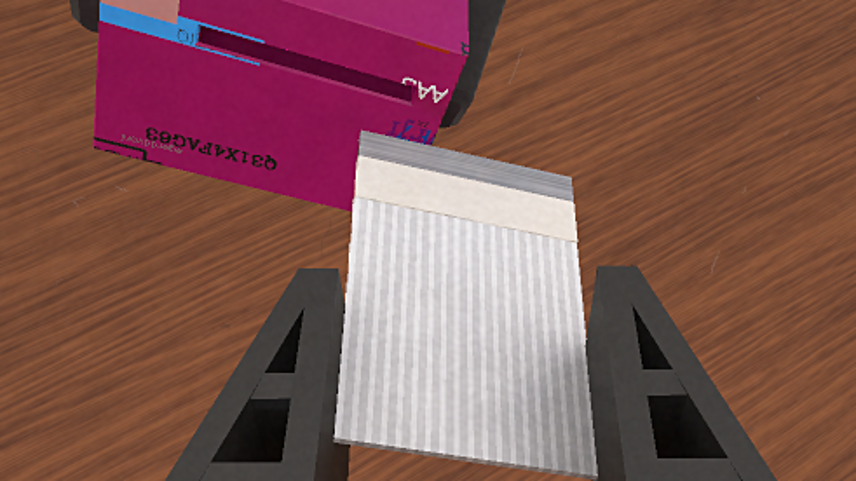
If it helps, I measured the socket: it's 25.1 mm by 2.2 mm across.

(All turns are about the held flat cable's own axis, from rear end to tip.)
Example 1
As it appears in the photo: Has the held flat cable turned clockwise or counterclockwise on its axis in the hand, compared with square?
clockwise
